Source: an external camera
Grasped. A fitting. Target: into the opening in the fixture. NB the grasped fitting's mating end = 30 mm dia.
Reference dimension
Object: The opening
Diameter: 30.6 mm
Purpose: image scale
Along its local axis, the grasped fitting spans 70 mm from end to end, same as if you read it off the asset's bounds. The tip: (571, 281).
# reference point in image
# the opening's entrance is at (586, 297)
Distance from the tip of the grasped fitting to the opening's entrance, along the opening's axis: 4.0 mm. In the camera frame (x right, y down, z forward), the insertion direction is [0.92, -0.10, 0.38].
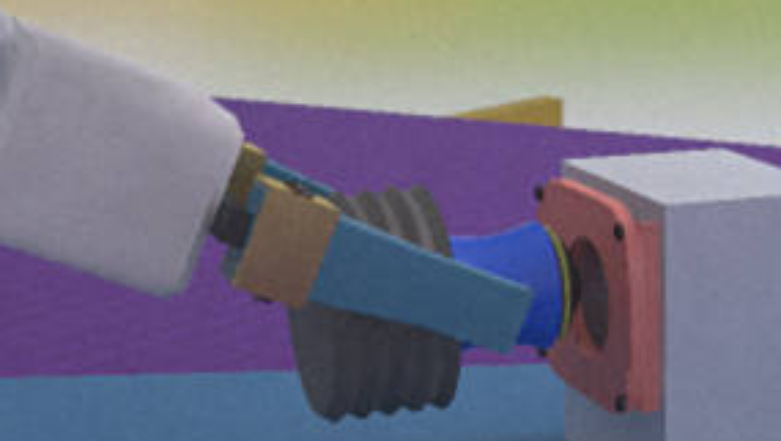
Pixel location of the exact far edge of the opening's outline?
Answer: (566, 298)
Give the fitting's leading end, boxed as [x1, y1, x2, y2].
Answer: [561, 252, 581, 310]
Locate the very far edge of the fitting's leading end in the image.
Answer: (561, 282)
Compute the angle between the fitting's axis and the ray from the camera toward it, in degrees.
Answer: 71 degrees
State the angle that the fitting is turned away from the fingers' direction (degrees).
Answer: 25 degrees
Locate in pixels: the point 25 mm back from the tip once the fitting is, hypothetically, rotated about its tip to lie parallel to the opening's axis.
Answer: (480, 290)
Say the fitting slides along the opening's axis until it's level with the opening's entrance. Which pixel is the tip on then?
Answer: (585, 280)
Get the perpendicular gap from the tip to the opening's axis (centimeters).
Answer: 0.45 cm
